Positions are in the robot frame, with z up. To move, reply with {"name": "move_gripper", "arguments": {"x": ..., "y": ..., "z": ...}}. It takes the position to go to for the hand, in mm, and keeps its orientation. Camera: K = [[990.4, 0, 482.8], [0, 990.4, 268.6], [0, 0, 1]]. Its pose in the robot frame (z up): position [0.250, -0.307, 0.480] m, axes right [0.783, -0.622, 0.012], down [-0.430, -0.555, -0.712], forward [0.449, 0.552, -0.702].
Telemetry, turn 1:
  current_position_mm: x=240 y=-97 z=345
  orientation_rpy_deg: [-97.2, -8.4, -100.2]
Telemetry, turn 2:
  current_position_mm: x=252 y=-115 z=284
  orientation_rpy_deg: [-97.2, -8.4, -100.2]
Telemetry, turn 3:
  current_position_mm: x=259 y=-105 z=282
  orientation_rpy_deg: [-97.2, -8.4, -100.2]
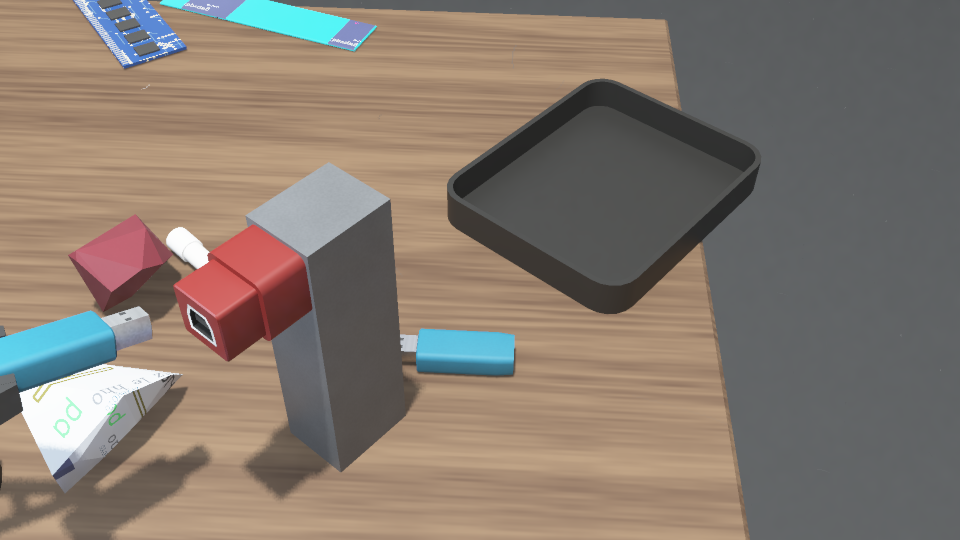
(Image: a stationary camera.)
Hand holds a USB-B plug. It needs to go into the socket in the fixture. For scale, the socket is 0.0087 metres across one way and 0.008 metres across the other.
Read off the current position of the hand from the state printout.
x=259 y=-105 z=282
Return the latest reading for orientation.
[-97.2, -8.4, -100.2]
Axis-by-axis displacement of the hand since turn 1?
x=19 y=-8 z=-63
